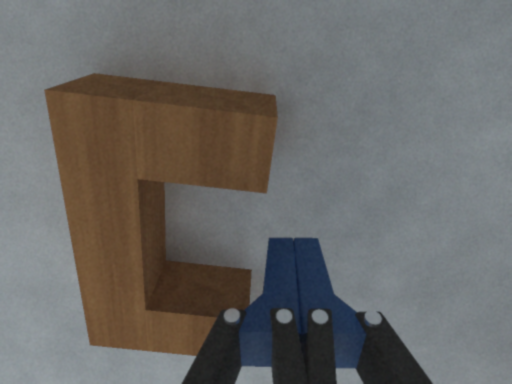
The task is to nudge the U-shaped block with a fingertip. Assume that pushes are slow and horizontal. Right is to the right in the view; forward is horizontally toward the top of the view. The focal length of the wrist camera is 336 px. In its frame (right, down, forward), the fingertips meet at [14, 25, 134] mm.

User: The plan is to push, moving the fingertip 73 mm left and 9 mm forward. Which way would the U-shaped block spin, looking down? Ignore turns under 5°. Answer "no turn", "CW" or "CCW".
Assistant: no turn

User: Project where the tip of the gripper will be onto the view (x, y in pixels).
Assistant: [106, 233]

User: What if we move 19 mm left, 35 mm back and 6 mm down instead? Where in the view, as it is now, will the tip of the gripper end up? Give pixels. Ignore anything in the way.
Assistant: [245, 306]

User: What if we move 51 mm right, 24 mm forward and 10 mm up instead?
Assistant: [450, 220]

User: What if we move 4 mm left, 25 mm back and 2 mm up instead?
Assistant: [279, 305]

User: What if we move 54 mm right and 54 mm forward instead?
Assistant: [470, 124]

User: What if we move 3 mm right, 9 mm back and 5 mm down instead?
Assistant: [297, 264]

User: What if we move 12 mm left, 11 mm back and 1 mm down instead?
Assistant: [261, 275]
